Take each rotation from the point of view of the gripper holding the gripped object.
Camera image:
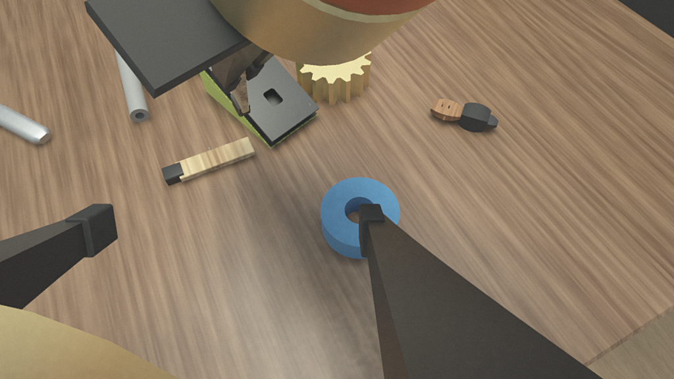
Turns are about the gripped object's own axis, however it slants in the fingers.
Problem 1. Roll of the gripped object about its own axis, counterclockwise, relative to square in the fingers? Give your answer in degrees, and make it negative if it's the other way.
-11.6
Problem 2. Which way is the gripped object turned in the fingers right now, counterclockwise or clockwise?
clockwise
